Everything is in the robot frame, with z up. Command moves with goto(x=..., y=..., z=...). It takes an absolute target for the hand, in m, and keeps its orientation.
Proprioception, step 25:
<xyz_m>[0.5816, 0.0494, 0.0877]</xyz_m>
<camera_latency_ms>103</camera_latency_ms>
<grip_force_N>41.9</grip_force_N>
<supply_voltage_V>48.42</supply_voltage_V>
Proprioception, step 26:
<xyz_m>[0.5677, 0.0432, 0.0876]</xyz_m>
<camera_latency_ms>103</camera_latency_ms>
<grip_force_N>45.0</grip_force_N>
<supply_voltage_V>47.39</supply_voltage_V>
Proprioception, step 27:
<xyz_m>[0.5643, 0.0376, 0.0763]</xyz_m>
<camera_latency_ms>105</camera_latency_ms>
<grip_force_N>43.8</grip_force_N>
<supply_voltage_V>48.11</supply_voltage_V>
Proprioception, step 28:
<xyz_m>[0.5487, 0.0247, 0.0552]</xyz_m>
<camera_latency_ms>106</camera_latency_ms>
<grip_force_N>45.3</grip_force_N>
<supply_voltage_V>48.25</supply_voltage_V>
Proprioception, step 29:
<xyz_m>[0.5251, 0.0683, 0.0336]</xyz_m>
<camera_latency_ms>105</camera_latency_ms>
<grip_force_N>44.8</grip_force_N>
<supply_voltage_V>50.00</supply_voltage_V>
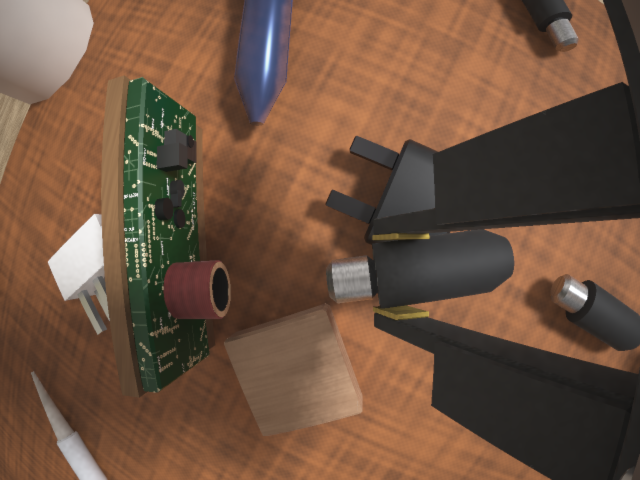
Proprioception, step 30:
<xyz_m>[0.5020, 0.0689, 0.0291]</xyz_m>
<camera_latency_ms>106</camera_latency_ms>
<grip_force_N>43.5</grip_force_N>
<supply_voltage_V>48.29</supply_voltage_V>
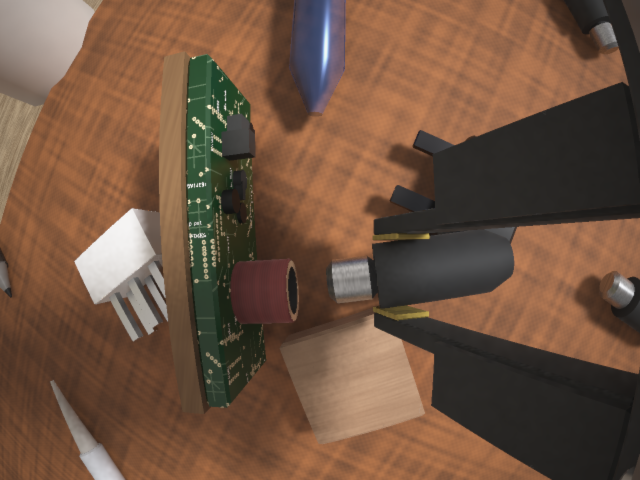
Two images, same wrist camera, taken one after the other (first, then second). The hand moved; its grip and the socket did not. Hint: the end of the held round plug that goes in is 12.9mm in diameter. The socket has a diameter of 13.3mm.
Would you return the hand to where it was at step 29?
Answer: goto(x=0.5251, y=0.0683, z=0.0336)
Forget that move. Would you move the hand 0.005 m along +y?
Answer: goto(x=0.5020, y=0.0739, z=0.0291)
